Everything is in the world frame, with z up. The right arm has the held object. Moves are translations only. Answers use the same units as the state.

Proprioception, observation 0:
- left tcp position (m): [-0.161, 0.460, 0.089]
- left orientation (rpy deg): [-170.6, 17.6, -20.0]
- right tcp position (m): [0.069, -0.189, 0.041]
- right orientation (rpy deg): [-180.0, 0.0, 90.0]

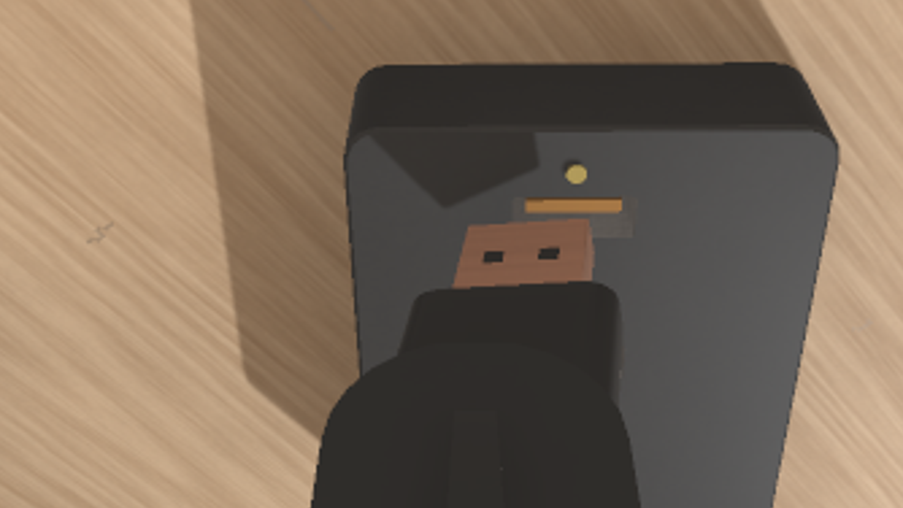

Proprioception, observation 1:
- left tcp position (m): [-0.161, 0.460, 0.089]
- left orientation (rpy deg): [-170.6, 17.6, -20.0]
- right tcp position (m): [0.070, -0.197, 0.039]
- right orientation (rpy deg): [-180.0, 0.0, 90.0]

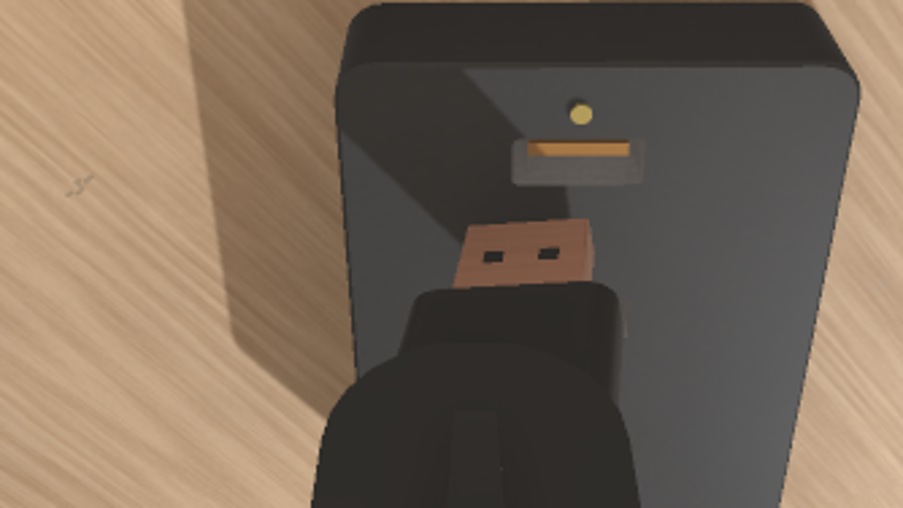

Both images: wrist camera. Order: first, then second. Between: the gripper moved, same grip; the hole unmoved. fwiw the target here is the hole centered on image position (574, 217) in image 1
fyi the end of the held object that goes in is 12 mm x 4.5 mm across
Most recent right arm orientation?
[-180.0, 0.0, 90.0]
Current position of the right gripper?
[0.070, -0.197, 0.039]
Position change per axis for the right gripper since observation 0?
[0.001, -0.008, -0.002]
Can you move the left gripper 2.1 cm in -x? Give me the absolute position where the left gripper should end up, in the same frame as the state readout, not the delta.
[-0.182, 0.460, 0.089]
